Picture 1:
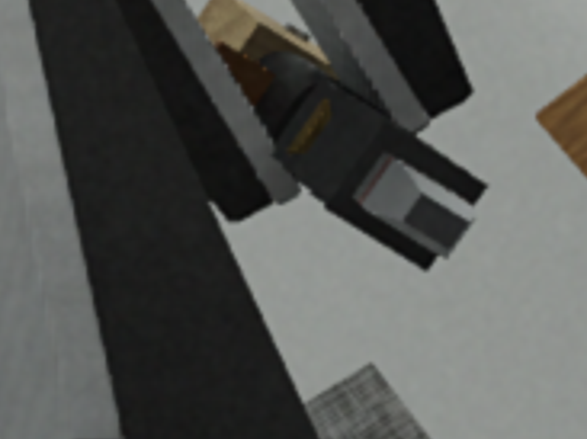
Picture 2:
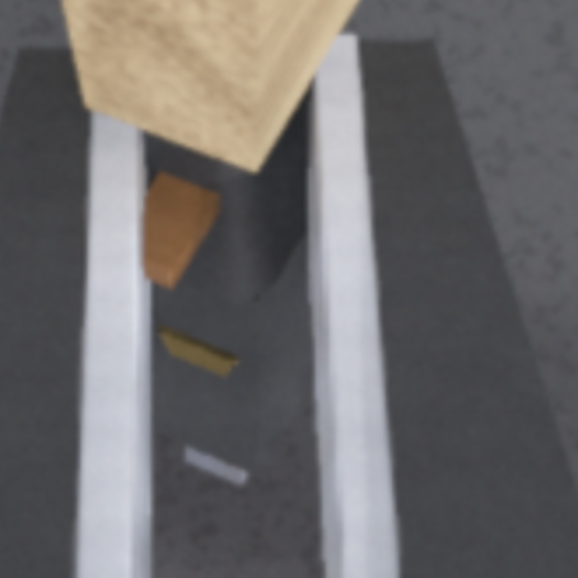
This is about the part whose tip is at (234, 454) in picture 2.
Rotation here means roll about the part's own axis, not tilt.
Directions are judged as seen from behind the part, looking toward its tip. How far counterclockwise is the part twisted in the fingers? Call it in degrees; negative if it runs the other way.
-27

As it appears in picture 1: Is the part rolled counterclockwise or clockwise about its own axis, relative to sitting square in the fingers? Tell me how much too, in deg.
27 degrees counterclockwise

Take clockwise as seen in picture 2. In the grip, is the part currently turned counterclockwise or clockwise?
Clockwise

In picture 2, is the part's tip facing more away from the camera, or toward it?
Away
